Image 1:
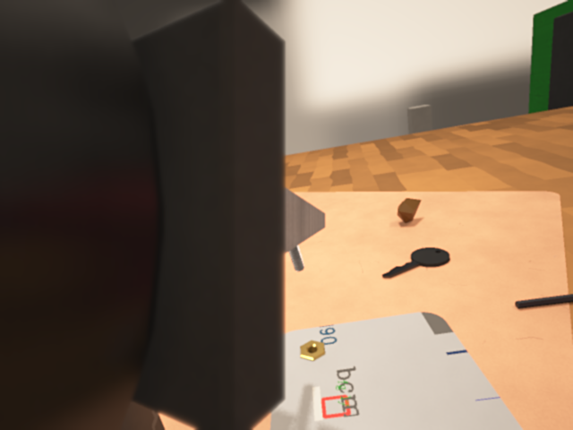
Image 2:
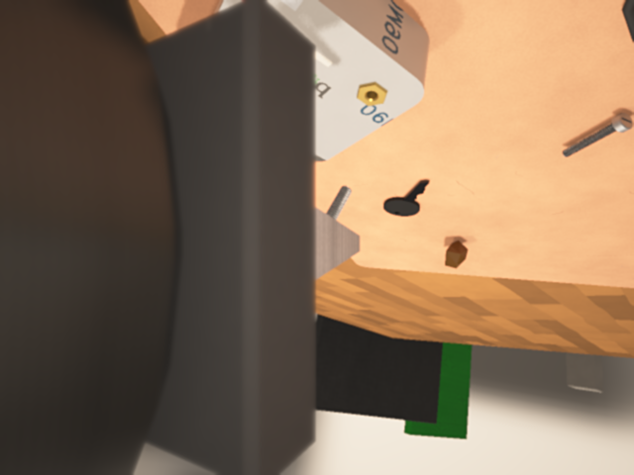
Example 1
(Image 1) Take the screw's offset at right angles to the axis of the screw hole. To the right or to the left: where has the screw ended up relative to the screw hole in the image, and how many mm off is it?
To the right, 1 mm

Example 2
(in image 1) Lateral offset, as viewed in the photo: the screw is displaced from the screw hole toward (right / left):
Right

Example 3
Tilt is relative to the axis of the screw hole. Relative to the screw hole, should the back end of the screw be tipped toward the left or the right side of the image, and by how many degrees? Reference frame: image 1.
Toward the right side, 5 degrees

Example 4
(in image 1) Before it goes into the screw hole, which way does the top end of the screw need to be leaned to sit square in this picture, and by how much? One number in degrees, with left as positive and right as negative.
-5°

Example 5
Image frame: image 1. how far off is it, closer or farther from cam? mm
closer, 2 mm

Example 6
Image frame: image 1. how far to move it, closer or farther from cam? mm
farther, 2 mm

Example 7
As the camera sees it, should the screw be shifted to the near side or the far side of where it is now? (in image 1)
the far side

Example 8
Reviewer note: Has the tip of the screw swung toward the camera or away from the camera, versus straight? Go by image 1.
The tip has swung 19° away from the camera.
